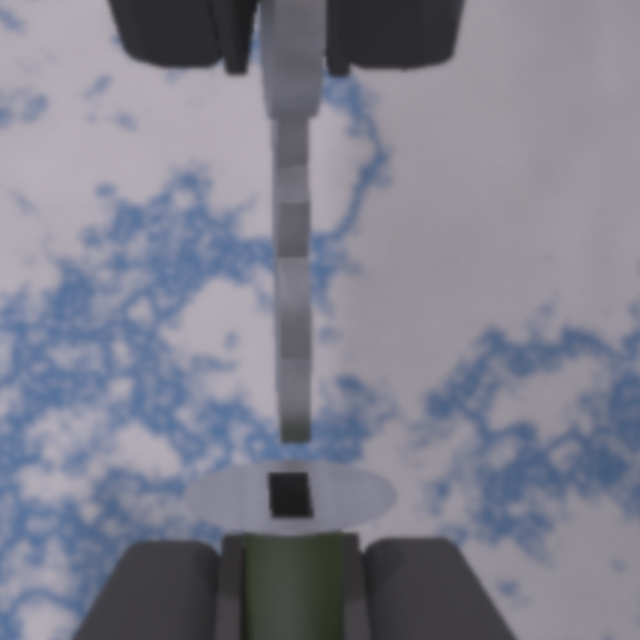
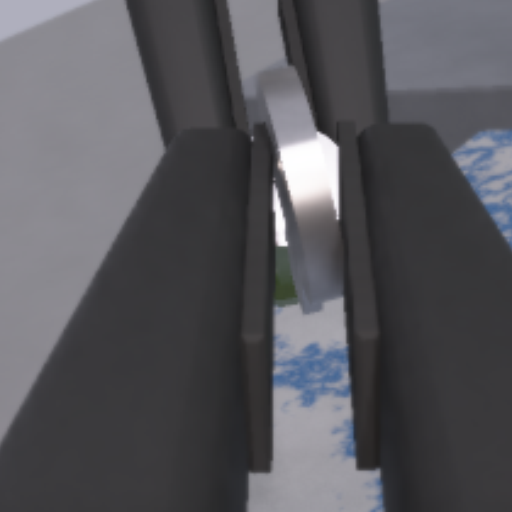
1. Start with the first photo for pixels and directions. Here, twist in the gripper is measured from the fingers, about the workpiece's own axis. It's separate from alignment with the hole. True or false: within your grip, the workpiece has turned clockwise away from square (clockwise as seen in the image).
False

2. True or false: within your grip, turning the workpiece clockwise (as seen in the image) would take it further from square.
False

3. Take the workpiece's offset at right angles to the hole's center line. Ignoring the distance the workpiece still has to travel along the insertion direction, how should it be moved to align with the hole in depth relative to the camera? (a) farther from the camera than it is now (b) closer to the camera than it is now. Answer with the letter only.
b

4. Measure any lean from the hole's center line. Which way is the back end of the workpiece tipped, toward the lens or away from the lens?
Toward the lens
